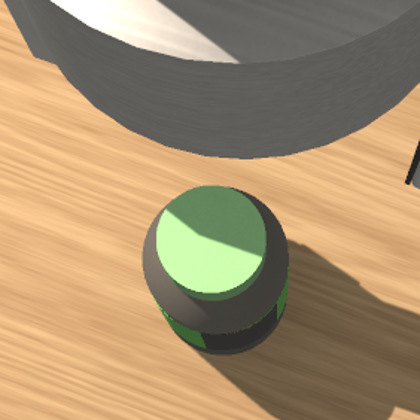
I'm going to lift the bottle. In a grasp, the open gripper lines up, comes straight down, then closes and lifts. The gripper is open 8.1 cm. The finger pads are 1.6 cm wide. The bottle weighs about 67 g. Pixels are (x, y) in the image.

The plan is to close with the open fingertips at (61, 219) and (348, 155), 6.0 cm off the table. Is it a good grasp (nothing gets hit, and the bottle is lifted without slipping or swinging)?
No.
